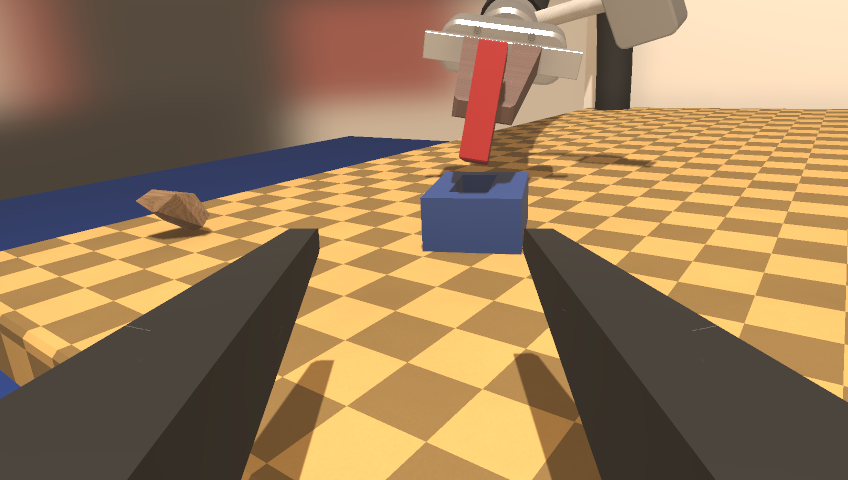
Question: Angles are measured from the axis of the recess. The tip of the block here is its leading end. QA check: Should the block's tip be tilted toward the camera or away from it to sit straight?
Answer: The tip should be tilted 12° away from the camera.
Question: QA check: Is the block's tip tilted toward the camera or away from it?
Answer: The tip is tilted 12° toward the camera.
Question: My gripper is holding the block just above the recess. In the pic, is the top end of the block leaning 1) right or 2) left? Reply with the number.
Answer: 1
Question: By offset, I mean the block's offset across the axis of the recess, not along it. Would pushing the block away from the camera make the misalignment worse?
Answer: No
